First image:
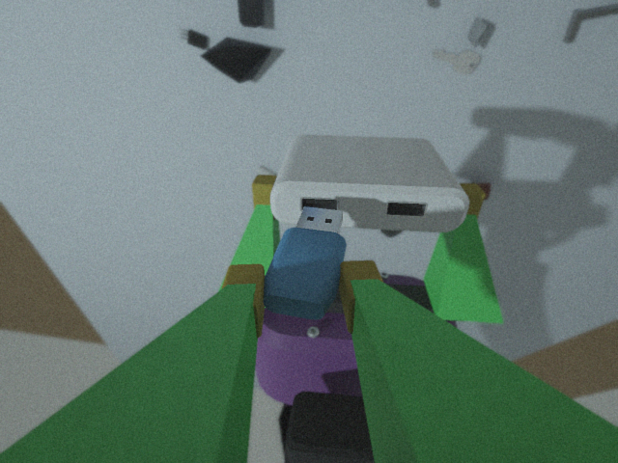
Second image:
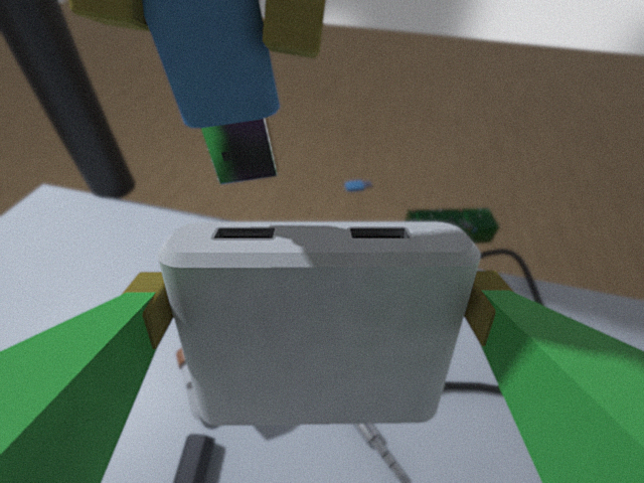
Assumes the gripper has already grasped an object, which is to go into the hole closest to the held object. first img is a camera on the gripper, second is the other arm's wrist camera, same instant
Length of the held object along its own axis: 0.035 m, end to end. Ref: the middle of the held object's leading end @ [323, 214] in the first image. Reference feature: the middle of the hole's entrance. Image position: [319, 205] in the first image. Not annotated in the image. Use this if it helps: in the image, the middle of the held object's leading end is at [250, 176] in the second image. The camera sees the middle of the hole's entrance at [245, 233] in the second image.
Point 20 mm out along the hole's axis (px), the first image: [316, 239]
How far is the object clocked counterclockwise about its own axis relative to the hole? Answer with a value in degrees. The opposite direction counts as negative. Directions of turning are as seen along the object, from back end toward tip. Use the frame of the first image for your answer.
1
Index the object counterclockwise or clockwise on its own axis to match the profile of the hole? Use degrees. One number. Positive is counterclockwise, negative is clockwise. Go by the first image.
-1
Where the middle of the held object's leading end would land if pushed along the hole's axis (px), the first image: [324, 196]
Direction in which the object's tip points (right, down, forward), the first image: [0.22, -0.64, 0.74]
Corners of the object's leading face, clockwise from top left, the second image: [223, 175], [279, 167], [278, 176], [219, 185]
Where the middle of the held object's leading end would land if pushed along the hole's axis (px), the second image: [254, 225]
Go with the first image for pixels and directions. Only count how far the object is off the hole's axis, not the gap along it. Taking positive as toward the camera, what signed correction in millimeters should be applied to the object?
-3.5 mm
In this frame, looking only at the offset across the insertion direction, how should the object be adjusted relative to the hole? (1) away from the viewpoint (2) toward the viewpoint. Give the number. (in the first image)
1
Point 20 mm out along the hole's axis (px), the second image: [234, 137]
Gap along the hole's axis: 11.5 mm
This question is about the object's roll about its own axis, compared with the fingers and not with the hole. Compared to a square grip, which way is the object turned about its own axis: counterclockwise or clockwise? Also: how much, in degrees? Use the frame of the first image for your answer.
2° counterclockwise
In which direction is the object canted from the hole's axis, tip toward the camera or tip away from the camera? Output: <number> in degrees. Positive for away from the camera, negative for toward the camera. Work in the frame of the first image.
-7
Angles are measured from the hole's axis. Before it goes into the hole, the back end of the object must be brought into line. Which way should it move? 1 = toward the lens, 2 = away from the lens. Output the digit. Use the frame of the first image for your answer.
1
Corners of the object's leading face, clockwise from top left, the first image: [303, 205], [343, 210], [342, 222], [304, 217]
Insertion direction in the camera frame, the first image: [0.08, -0.56, 0.83]
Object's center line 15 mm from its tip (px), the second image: [228, 100]
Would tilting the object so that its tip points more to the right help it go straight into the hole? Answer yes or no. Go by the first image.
no
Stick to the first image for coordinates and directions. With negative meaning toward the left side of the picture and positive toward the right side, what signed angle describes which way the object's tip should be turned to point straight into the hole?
-8°
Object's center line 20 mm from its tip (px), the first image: [308, 260]
